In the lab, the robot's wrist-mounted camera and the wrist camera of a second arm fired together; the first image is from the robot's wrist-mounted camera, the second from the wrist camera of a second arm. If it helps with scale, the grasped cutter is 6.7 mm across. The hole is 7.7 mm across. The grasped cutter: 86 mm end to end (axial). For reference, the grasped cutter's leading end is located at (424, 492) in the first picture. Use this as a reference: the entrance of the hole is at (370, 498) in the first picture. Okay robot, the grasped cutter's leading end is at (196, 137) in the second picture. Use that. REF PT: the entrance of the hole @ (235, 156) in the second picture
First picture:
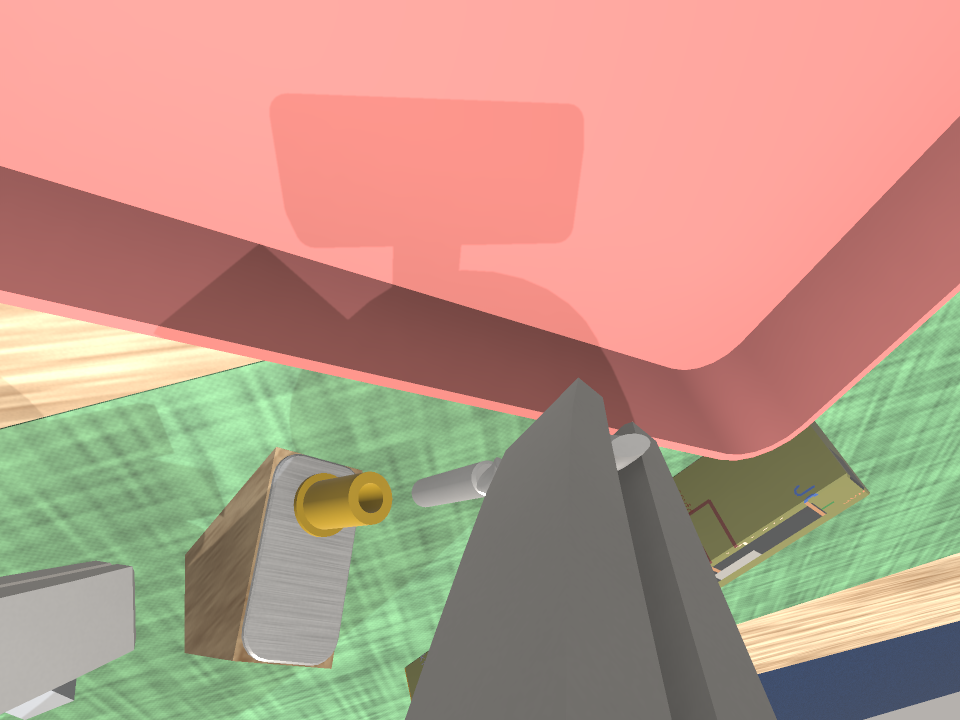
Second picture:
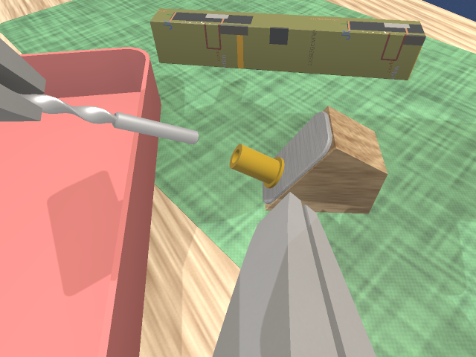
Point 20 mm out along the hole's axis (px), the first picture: (419, 491)
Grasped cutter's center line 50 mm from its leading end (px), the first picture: (515, 471)
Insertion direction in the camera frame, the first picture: [-0.67, 0.21, 0.71]
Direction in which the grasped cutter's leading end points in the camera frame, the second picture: [0.79, 0.12, 0.60]
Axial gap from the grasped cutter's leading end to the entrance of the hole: 22.2 mm
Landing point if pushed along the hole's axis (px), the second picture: (236, 155)
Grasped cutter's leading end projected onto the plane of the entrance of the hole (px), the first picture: (370, 500)
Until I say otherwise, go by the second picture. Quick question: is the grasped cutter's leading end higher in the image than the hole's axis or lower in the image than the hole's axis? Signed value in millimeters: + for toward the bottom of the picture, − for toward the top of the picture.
-0.5
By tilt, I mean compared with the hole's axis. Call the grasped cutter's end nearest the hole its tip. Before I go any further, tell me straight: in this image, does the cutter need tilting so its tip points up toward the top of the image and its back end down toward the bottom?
No
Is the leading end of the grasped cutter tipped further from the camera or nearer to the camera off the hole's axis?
Further
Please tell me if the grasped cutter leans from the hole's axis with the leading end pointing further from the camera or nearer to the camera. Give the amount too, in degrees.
Further, 17 degrees
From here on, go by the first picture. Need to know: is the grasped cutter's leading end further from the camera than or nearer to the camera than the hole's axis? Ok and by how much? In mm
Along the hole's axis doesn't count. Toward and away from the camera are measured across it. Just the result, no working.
Nearer, 0.2 mm
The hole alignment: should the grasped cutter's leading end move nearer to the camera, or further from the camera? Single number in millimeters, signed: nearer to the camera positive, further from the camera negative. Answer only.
-0.2
